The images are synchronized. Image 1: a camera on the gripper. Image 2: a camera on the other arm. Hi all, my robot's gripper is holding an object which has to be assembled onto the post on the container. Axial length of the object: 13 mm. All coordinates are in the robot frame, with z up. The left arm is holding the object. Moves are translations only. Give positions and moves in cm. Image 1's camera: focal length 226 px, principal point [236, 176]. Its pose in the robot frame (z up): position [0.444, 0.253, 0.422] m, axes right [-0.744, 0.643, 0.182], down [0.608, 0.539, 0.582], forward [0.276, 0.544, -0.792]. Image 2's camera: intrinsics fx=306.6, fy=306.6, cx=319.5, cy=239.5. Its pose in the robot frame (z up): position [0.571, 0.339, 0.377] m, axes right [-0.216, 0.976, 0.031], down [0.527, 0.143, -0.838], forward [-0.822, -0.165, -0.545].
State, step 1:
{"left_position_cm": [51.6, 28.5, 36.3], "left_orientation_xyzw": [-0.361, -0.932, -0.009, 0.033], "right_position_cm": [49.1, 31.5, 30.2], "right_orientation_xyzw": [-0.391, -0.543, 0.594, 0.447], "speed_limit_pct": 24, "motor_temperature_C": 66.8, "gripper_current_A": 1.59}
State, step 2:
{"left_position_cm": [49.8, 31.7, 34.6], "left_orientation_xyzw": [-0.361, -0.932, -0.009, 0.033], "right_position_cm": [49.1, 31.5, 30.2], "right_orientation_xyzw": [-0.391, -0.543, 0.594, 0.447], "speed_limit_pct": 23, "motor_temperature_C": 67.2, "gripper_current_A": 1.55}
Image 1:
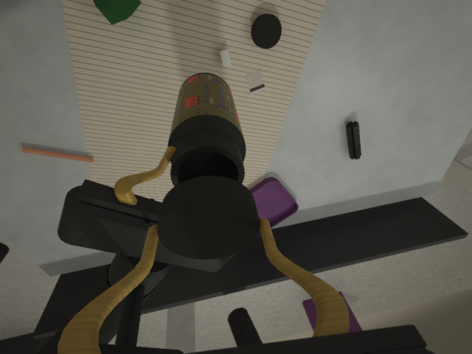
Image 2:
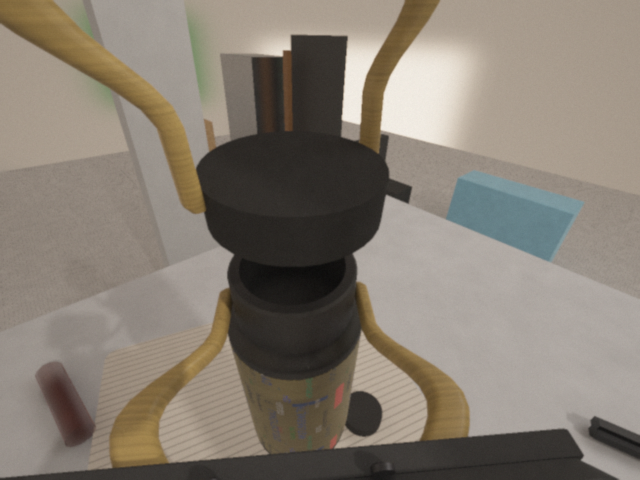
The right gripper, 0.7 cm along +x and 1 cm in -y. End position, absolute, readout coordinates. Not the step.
[49.8, 30.5, 30.2]
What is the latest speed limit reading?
23%
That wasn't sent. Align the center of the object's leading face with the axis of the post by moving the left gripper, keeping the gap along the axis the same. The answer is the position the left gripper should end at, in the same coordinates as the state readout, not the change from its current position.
[49.6, 31.5, 34.6]
